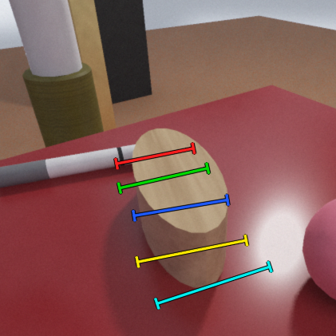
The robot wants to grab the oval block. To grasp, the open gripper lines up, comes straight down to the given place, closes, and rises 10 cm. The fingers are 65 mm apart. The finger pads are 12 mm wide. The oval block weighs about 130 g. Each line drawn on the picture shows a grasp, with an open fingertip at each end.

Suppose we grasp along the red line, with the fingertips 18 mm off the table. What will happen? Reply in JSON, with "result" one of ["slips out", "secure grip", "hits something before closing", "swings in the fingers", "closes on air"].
{"result": "slips out"}
